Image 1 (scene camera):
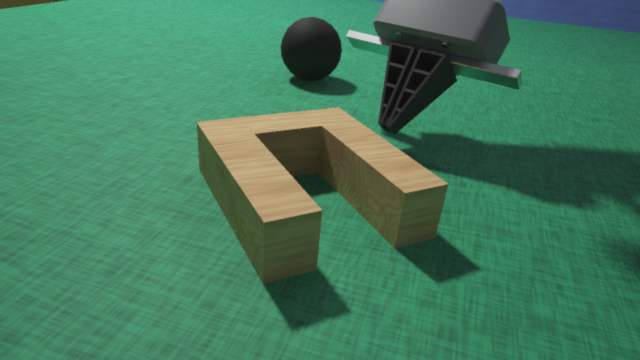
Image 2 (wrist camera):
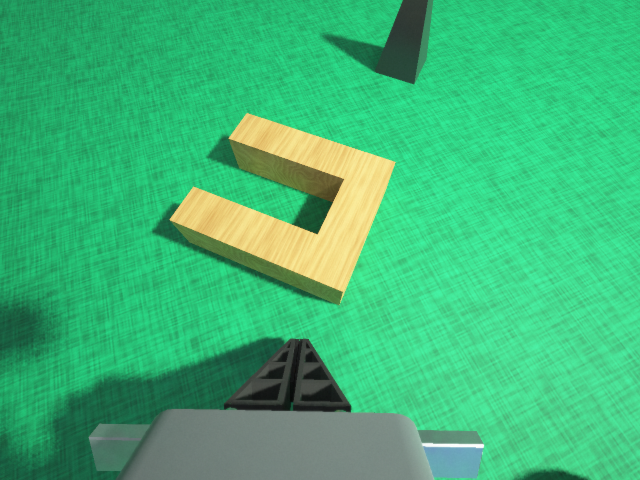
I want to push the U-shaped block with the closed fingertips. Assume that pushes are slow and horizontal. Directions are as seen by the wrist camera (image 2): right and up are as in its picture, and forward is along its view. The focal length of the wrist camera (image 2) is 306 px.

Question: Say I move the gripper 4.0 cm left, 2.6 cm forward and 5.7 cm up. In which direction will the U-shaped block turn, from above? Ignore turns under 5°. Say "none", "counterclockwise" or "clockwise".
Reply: clockwise

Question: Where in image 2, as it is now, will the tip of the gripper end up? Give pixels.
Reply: (235, 237)

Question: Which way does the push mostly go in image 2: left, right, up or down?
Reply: up

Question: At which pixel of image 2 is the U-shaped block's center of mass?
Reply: (299, 206)

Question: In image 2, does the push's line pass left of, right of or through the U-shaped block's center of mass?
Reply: Left of it
